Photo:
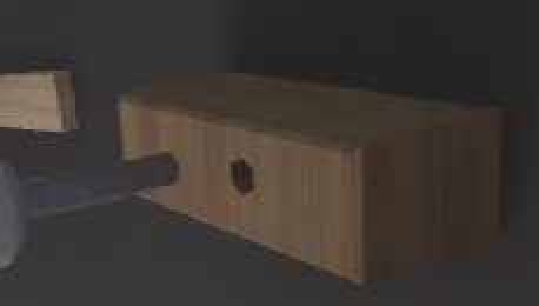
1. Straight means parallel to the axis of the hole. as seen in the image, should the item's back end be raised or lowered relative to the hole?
it should be lowered.
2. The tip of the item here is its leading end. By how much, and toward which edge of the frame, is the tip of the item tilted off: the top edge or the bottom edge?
2° toward the bottom edge
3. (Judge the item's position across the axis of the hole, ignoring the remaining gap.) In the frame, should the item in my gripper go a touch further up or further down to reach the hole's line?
down
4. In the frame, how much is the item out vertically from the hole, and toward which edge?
4.4 mm, toward the top edge
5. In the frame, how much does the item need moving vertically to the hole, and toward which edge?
4.4 mm, toward the bottom edge
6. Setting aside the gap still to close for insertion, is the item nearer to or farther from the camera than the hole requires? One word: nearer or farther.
nearer
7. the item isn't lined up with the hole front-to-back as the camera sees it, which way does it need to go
back, away from the camera
